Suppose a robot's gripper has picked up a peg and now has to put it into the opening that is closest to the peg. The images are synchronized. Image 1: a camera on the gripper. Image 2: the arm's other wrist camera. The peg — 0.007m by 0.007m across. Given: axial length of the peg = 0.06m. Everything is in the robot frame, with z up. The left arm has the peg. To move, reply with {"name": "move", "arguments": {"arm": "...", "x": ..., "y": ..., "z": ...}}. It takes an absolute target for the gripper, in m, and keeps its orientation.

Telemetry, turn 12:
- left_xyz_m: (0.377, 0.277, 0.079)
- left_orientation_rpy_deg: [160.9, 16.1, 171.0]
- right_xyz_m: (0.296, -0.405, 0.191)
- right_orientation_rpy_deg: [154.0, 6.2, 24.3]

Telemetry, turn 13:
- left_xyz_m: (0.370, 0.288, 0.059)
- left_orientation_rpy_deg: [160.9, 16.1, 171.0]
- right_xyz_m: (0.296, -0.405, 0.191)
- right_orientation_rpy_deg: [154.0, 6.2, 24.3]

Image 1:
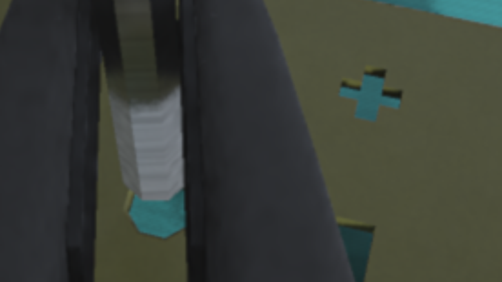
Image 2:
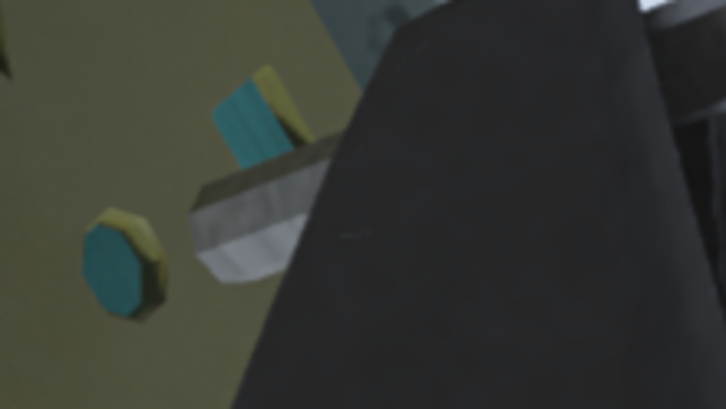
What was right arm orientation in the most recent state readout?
[154.0, 6.2, 24.3]
